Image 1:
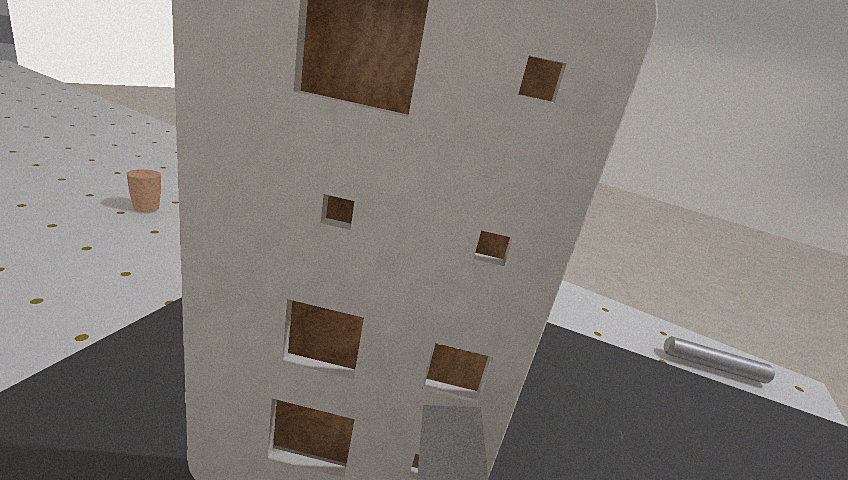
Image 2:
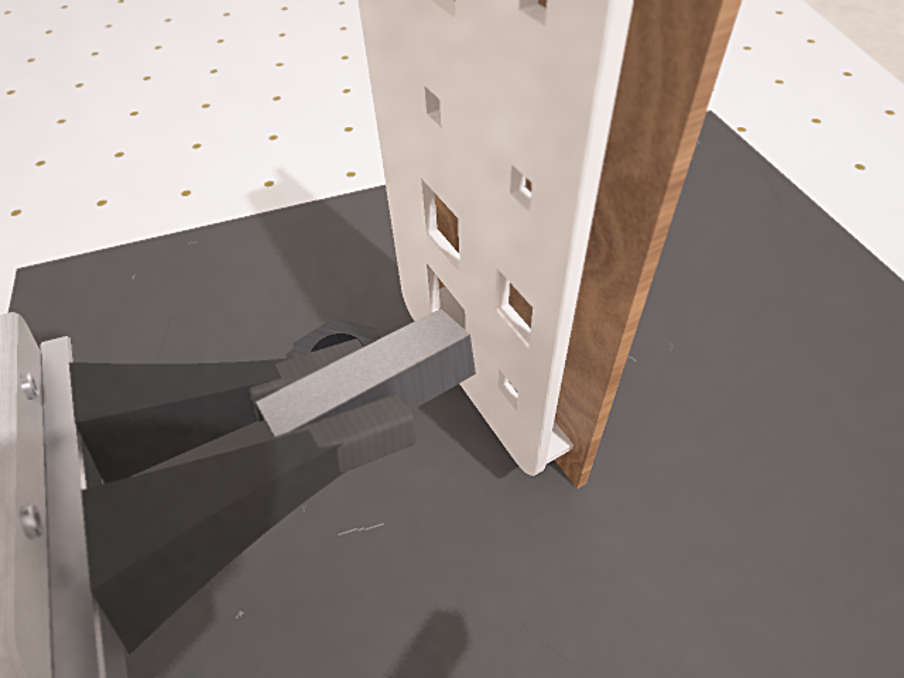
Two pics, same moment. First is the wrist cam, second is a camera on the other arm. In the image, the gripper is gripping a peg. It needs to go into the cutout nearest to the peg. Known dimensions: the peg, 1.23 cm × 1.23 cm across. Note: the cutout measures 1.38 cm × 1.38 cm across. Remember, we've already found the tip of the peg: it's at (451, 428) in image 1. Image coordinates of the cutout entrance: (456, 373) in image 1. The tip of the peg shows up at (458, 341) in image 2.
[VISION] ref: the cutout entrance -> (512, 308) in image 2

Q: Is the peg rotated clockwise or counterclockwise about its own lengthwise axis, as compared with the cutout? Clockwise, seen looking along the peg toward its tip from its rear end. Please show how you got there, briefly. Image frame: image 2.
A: Across its tip, its midline runs from (454, 321) to (461, 360)
Matched to the cutout, that would run from (457, 324) to (458, 357)
So it's rolled about 11° counterclockwise
So: counterclockwise
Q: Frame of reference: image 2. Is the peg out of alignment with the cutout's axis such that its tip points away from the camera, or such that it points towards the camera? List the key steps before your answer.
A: If it were straight, the peg would be seen about 73° from end-on
It's seen about 70° from end-on
Its rear end leans 73 - 70 = 3° towards the camera, so its tip points away from the camera
So: away
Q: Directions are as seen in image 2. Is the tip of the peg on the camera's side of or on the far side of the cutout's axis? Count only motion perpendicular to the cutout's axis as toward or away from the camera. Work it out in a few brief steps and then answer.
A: Image 2: tip at (458, 341), cutout at (512, 308)
Image 1: tip at (451, 428), cutout at (456, 373)
Let g be the gap along the axis, d the offset away from image 2's camera, and s the offset downward in image 2
s ≈ 1.4 mm
In image 2 it looks 14.7 mm out along the axis: 0.92 g + 0.39 d = 14.7
In image 1 it looks -0.2 mm across the axis (right is positive): -0.7 d + 0.71 s = -0.2
Solving: g = 15.3 mm, d = 1.7 mm
So: far side
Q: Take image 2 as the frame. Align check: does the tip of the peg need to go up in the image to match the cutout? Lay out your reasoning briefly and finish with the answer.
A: Tip at (458, 341), cutout at (512, 308)
Gap along the axis ≈ 15.2 mm
Pushed straight in, it lands at (512, 315)
Its miss has a component of 5.8 px down in the image
Scale that way ≈ 4.18 px/mm
Offset = 5.8 / 4.18 = 1.4 mm
So: yes
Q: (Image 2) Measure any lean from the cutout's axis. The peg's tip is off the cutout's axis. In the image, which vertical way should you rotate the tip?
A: Down
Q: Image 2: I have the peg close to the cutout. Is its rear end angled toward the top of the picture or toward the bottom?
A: Bottom
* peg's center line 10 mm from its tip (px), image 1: (451, 468)
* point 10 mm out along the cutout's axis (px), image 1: (454, 403)
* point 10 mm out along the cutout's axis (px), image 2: (476, 325)
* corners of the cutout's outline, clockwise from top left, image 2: (497, 270), (531, 307), (527, 345), (496, 309)
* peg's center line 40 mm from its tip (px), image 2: (300, 425)
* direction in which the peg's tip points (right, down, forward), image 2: [0.83, -0.44, 0.34]
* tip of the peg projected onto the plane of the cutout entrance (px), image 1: (455, 380)
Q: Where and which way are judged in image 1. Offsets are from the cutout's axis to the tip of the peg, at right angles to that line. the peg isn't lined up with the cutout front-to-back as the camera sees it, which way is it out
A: back, away from the camera
